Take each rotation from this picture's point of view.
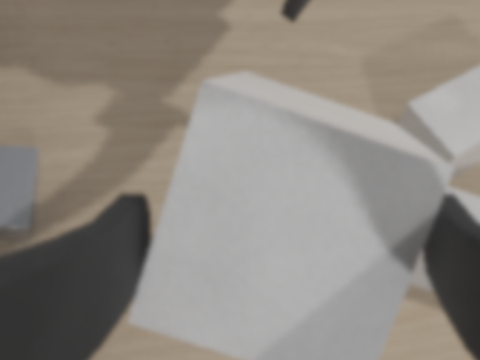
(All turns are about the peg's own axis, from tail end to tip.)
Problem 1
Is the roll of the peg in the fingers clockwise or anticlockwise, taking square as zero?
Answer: clockwise
